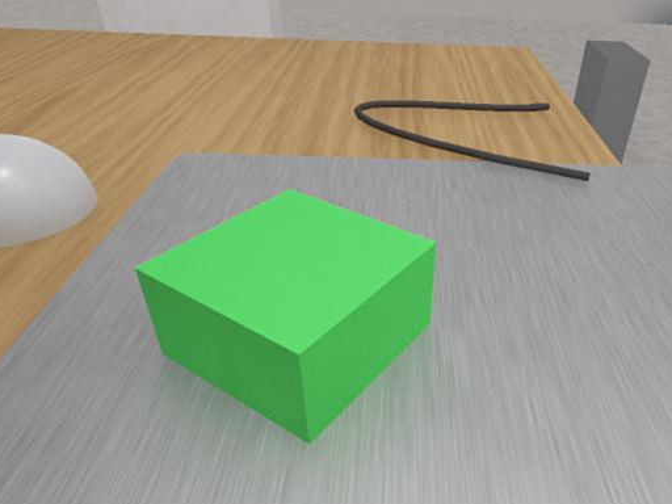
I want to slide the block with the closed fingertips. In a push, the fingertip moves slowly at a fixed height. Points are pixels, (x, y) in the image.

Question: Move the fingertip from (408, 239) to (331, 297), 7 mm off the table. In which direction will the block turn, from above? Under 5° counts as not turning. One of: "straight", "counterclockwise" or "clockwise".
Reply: straight
